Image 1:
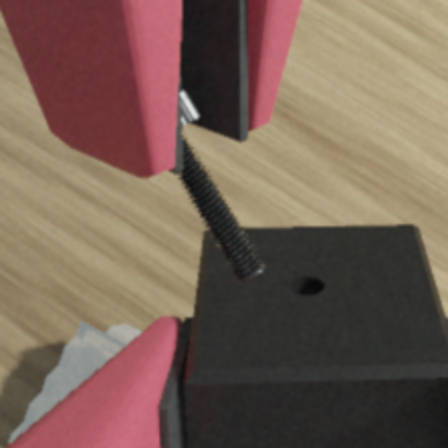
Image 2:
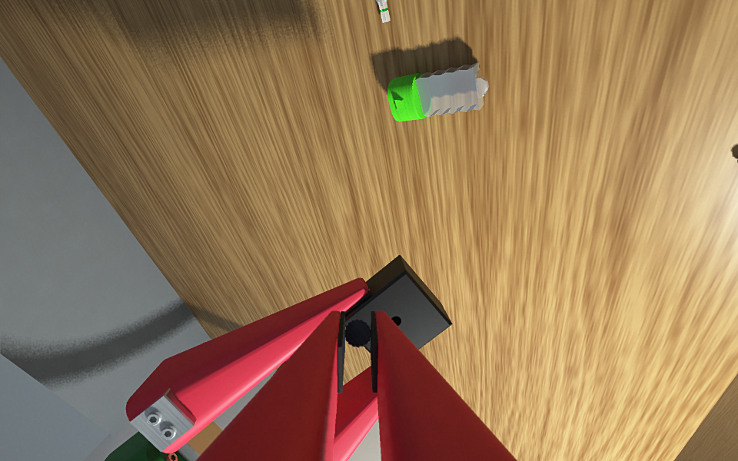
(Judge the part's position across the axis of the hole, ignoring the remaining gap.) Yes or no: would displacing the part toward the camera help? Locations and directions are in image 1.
No
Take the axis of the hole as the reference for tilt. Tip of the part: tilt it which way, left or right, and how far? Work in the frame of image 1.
29.7° to the left
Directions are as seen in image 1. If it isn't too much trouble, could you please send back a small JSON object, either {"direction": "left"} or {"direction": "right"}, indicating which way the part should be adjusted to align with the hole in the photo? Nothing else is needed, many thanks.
{"direction": "right"}
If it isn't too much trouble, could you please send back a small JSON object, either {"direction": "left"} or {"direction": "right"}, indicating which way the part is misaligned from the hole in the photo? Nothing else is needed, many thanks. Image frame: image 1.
{"direction": "left"}
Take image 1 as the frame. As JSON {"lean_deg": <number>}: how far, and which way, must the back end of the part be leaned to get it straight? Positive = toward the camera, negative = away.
{"lean_deg": 18.7}
